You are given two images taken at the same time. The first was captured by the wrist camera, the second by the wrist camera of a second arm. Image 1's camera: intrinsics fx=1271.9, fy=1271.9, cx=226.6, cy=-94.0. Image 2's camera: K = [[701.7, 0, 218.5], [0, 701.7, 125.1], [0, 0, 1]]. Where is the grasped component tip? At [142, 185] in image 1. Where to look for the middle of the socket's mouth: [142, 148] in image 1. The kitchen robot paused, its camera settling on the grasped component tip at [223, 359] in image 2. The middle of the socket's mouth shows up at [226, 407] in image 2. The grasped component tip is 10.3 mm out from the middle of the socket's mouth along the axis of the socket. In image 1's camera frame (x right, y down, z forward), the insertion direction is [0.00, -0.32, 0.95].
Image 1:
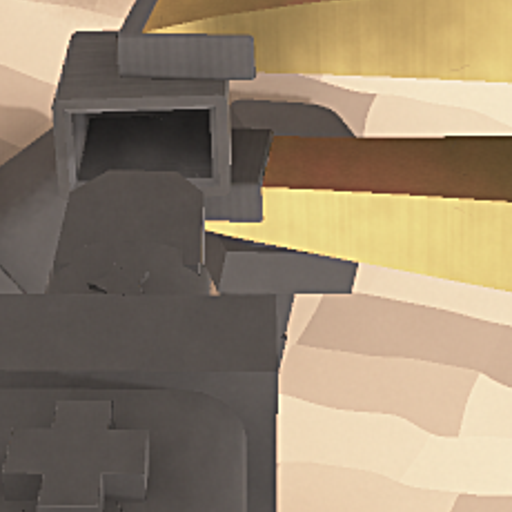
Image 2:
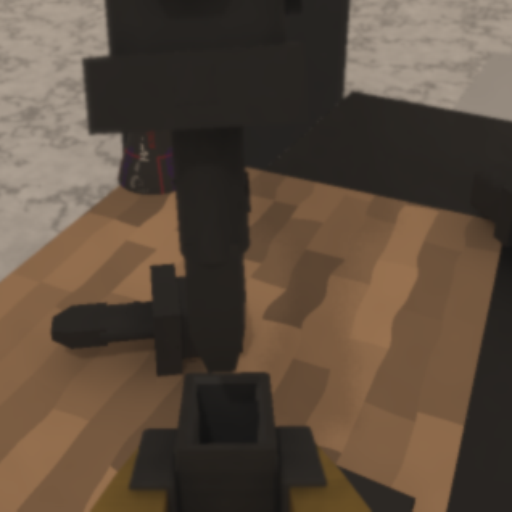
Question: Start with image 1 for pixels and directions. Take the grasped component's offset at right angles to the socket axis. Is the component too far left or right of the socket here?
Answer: right
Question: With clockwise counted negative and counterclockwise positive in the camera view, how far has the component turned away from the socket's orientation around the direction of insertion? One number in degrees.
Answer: -2°
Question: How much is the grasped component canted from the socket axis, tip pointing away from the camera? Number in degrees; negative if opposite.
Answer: -3
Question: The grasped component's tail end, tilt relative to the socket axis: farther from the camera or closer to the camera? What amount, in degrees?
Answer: Farther, 3°
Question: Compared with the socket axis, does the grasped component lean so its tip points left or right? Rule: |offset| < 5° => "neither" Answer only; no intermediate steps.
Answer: neither
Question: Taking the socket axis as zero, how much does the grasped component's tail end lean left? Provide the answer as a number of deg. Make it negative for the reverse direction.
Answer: 1
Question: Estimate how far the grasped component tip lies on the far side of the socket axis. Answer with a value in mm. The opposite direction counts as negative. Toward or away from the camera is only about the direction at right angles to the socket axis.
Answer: 0.3
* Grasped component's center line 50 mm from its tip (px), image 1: [108, 432]
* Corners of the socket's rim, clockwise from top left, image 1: [70, 115], [209, 111], [212, 181], [75, 185]
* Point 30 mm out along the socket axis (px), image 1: [128, 259]
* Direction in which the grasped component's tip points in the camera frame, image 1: [0.02, -0.37, 0.93]
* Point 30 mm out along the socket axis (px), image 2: [223, 259]
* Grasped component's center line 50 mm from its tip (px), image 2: [205, 101]
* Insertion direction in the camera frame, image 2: [0.02, 0.99, 0.14]
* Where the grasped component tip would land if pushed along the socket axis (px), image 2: [224, 409]
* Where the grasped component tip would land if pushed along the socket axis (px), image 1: [146, 151]
